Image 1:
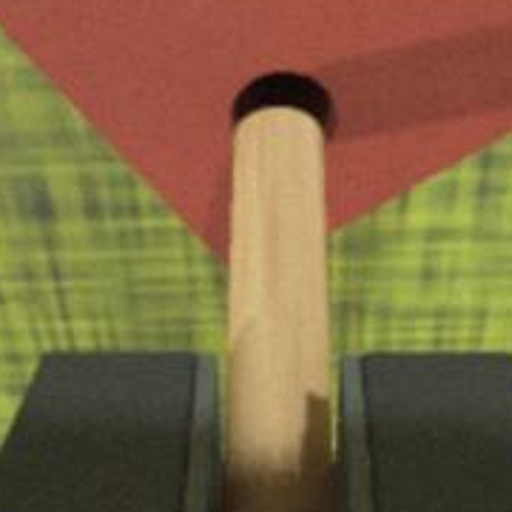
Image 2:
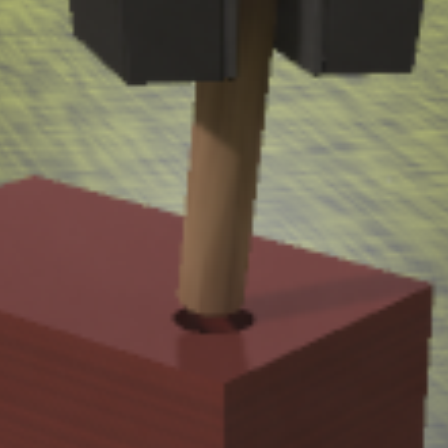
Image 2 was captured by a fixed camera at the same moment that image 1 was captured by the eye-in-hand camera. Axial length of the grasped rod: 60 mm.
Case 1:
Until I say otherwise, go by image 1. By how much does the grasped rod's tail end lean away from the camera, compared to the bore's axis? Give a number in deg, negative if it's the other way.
15
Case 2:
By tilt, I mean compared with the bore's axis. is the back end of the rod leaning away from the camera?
yes
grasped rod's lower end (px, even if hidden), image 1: (278, 133)
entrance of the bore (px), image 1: (283, 120)
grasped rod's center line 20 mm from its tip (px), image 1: (278, 352)
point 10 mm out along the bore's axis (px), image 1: (283, 190)
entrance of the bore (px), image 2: (213, 318)
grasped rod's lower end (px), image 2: (210, 301)
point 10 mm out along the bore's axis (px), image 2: (214, 226)
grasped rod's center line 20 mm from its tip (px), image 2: (227, 131)
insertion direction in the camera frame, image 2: [-0.04, 0.88, 0.47]
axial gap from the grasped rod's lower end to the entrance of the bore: 1.9 mm
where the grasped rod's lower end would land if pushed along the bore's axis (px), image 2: (210, 319)
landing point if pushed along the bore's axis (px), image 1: (278, 121)
